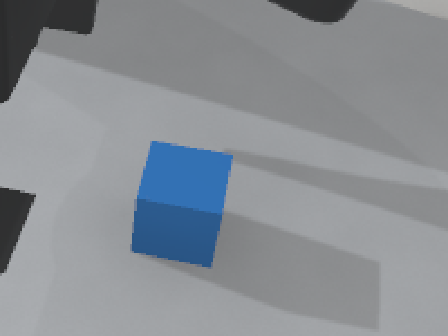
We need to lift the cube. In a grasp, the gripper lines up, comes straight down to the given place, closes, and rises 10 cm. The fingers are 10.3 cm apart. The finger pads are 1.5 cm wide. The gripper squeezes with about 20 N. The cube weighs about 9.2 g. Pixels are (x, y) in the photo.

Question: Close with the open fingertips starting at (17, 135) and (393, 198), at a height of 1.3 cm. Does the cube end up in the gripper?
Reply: Yes
